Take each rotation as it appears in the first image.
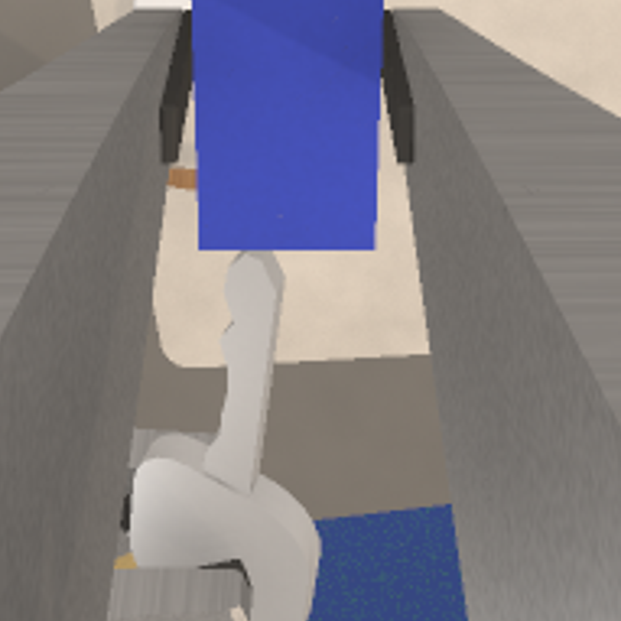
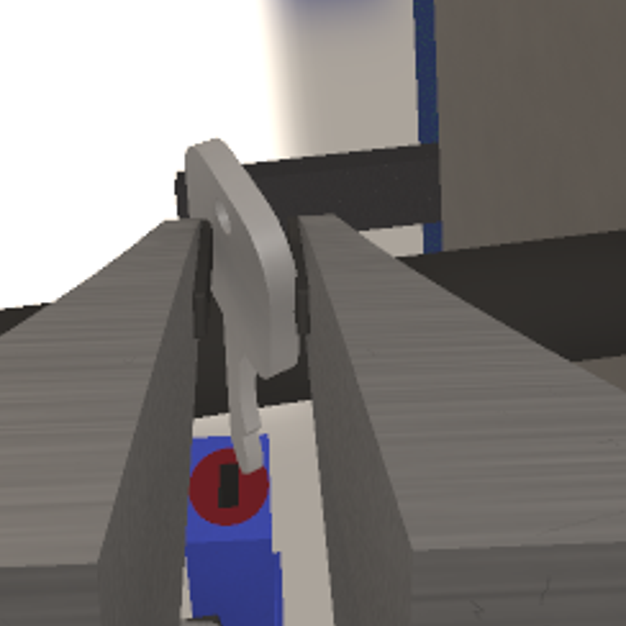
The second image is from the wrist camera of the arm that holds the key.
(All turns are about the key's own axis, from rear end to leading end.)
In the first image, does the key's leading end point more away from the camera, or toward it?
Toward
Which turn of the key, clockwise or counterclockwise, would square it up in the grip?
Counterclockwise
